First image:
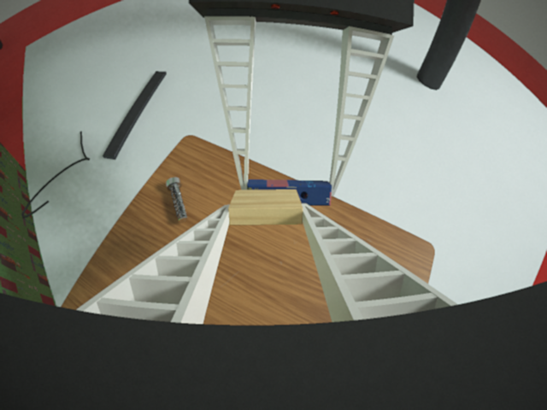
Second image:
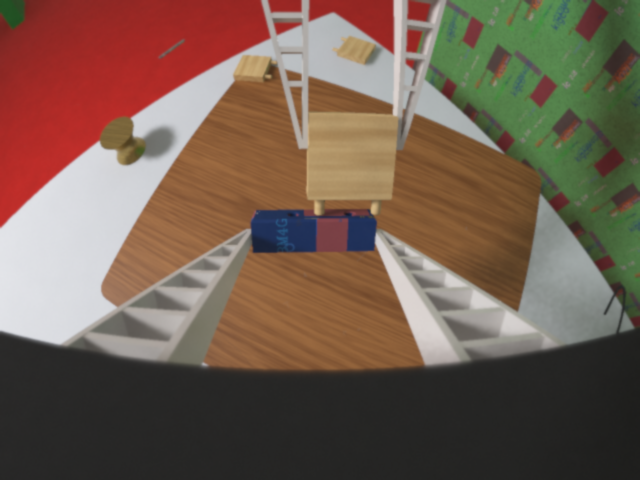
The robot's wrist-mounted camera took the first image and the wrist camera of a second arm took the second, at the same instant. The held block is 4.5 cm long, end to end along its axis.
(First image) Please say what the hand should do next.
Shift the held block 11.5 mm right and 3.1 mm to the far side. Then push it straight in.
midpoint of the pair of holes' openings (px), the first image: (284, 195)
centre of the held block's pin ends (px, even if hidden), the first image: (266, 193)
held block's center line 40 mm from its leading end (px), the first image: (265, 213)
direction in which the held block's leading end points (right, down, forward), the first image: [0.00, -0.28, 0.96]
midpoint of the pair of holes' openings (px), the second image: (321, 213)
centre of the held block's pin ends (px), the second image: (347, 214)
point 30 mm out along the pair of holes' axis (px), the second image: (322, 148)
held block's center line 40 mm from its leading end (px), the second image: (352, 125)
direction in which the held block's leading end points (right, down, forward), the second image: [-0.02, 0.91, 0.42]
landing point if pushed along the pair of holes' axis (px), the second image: (347, 214)
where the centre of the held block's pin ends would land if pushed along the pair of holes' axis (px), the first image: (266, 193)
